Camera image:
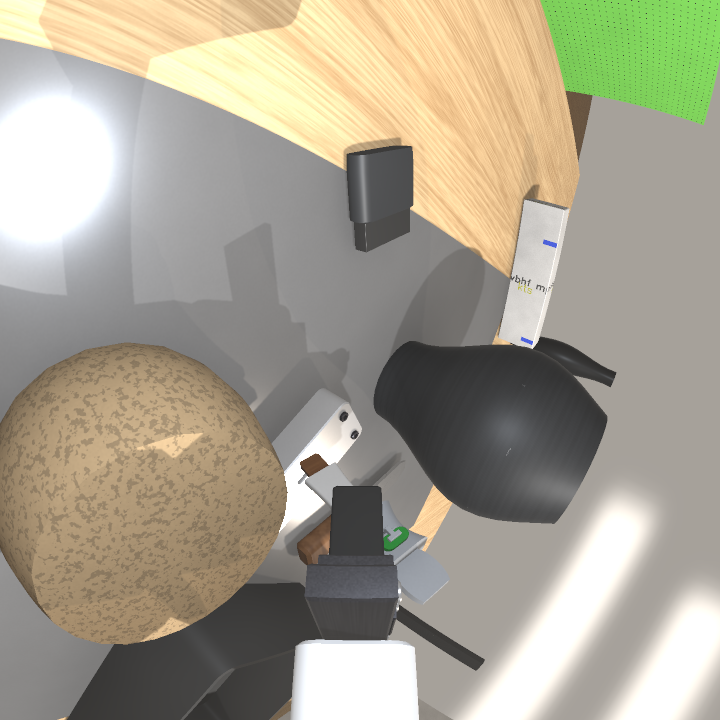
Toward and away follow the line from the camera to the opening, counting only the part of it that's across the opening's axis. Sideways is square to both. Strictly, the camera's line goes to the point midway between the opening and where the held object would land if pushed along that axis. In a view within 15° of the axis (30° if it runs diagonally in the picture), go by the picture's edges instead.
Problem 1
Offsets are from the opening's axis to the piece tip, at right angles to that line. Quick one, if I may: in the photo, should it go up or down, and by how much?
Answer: Down, 5.4 mm
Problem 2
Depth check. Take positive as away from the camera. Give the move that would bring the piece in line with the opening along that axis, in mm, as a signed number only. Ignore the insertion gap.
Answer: +11.8
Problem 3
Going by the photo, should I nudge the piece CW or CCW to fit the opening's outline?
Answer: Nudge it 22° CCW.
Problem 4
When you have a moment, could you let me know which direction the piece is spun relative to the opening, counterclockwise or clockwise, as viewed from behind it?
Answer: Clockwise
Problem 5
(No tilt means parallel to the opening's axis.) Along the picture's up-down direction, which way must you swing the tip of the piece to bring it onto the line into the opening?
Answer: Downward
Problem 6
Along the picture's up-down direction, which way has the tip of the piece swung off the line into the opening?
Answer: Upward
